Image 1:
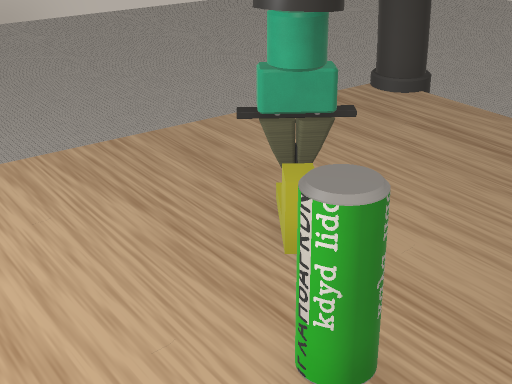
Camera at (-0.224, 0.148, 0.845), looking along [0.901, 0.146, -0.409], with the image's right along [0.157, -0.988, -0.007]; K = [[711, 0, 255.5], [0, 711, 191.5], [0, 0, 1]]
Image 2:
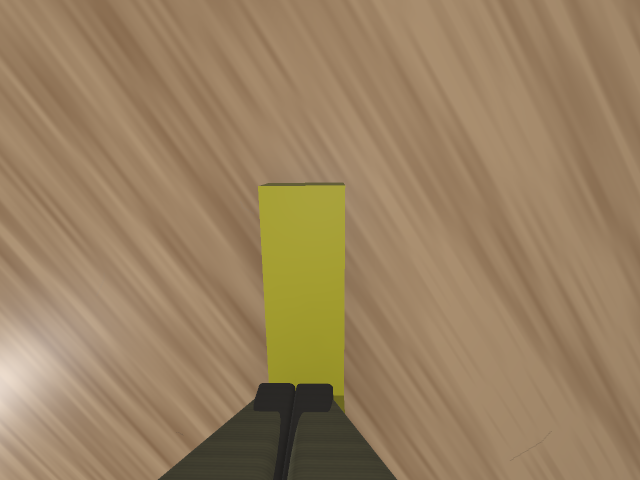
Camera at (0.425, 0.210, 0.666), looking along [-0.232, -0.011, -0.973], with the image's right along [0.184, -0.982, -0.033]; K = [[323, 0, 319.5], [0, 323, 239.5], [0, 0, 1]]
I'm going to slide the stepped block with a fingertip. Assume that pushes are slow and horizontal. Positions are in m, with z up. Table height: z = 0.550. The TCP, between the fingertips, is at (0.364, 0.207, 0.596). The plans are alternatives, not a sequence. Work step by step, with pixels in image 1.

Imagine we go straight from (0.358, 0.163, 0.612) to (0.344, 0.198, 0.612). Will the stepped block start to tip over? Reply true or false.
Center of mass: (296, 207)
Path: (345, 165) to (303, 168)
The push is 0.062 m up, and the edge of the base is 0.014 m past the center of mass.
Tipping takes table friction over about 0.2, and most tables have more.
Answer: true

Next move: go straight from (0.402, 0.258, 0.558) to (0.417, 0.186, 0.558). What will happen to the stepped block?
Center of mass: (296, 207)
Path: (246, 193) to (321, 192)
Looking along the push, its line passes 0.070 m left of the center of mass.
Pushing on the left turns it clockwise.
Answer: It slides, and turns clockwise by about 35° (seen from above).
